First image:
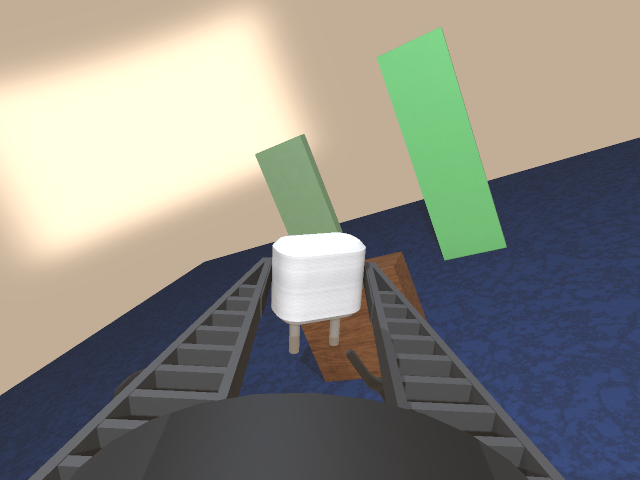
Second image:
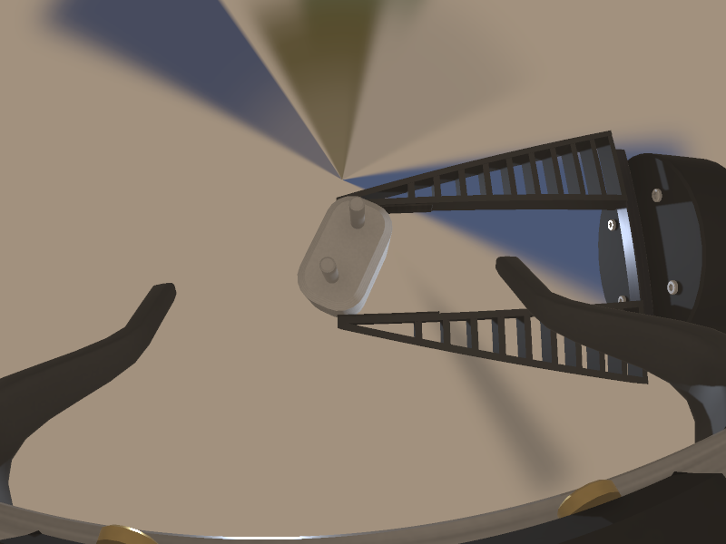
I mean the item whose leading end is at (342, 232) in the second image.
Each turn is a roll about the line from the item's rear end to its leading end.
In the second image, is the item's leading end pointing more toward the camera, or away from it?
toward
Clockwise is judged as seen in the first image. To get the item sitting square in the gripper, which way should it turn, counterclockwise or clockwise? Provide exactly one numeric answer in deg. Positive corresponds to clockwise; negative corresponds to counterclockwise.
25
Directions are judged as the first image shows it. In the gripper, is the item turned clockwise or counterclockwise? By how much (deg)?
counterclockwise, 25 degrees
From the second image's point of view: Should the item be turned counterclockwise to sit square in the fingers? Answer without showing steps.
yes
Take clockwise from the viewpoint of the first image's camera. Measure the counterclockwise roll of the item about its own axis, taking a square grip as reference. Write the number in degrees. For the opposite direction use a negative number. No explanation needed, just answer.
25
